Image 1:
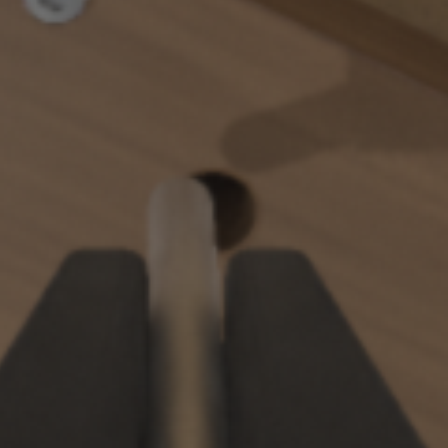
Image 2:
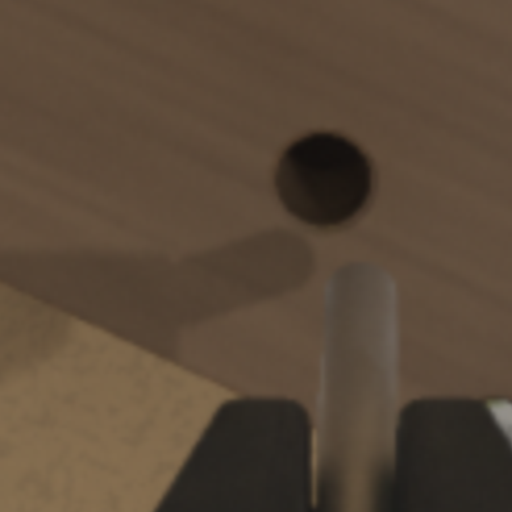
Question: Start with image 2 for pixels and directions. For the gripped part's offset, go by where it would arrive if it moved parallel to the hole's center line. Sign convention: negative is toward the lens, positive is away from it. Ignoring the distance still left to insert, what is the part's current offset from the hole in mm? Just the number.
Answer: 4.1
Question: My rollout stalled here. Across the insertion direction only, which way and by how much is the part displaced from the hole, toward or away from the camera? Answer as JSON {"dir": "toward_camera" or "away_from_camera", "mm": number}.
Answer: {"dir": "away_from_camera", "mm": 4.1}
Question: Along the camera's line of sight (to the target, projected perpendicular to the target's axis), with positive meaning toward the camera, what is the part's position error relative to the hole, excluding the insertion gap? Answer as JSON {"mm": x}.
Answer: {"mm": -4.1}
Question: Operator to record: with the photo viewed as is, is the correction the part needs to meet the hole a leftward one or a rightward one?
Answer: Leftward
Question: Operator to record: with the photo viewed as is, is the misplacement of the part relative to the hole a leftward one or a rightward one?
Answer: Rightward
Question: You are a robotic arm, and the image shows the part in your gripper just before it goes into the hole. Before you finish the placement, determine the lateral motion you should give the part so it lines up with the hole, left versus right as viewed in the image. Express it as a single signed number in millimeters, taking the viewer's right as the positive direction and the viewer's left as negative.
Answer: -2.4 mm
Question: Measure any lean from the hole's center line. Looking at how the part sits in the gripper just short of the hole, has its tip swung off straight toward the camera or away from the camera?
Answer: Its tip has swung 4° toward the camera.
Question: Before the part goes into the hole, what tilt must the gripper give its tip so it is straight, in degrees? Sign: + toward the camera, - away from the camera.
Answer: -4°
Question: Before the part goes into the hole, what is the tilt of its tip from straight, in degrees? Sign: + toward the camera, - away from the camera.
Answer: +4°
